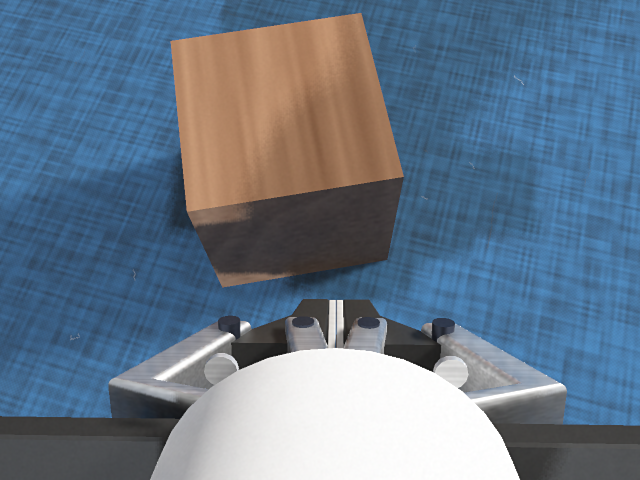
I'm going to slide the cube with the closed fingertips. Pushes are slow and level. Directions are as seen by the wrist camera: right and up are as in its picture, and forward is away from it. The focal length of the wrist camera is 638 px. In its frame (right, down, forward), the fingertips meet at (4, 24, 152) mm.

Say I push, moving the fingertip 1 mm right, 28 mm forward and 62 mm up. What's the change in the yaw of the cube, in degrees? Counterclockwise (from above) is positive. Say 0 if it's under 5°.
23

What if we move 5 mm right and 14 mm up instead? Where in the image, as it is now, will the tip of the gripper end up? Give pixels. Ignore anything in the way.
(356, 285)

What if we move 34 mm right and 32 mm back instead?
(523, 370)
